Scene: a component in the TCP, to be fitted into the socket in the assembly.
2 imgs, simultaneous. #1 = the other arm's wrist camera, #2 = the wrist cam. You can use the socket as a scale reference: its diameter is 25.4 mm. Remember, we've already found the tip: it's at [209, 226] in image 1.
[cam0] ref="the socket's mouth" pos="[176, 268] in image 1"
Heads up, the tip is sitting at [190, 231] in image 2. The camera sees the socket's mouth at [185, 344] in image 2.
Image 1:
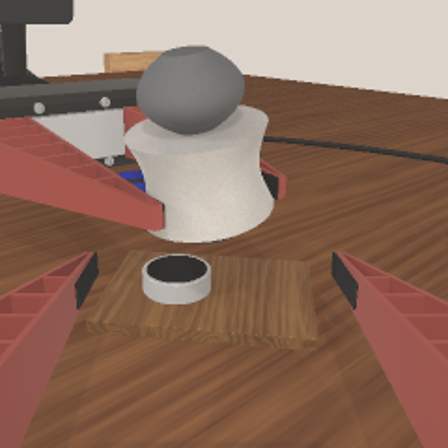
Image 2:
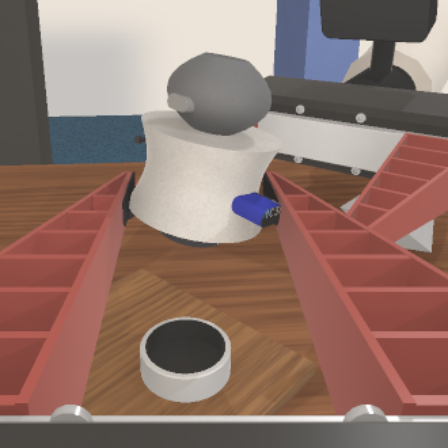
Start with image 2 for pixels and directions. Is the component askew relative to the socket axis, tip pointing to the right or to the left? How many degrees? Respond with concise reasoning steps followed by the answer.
Tip at [190, 231]
50 mm back along its center line: [220, 89]
If it were straight, that would be at [191, 87]
The difference has a component of 29.3 px to the right
At about 3.17 px/mm, that's 29.3 / 3.17 = 9.2 mm
Its tail end leans asin(9.2 / 50) = 11° that way, so its tip points to the left
Final answer: 11 degrees left

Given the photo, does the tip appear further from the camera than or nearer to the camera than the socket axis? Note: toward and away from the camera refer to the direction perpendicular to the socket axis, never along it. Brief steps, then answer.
Image 2: tip at [190, 231], socket at [185, 344]
Image 1: tip at [209, 226], socket at [176, 268]
Let g be the gap along the axis, d the offset away from image 2's camera, and s the offset to the right in image 2
s ≈ 1.8 mm
In image 2 it looks 36.8 mm out along the axis: 0.78 g + 0.63 d = 36.8
In image 1 it looks 14.7 mm out along the axis: 0.89 g - 0.38 d - 0.25 s = 14.7
Solving: g = 27.5 mm, d = 24.4 mm
Final answer: Further

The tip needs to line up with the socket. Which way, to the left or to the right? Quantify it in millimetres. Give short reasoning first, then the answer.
Tip at [190, 231], socket at [185, 344]
Gap along the axis ≈ 27.5 mm
Pushed straight in, it lands at [190, 299]
Its miss has a component of 5.4 px to the right
Scale that way ≈ 2.93 px/mm
Offset = 5.4 / 2.93 = 1.8 mm
Final answer: 1.8 mm left
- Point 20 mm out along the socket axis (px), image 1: [176, 223]
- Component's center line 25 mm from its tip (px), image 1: [200, 161]
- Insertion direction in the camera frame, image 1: [-0.01, 0.91, 0.41]
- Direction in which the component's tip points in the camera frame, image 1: [0.13, 0.85, 0.52]
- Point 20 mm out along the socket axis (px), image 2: [185, 289]
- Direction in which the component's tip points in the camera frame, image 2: [-0.18, 0.94, 0.29]
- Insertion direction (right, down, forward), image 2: [0.00, 0.95, 0.31]
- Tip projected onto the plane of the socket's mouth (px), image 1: [208, 293]

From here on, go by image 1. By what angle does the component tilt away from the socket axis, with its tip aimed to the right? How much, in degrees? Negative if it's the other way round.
8

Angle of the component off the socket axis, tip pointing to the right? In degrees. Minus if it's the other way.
8
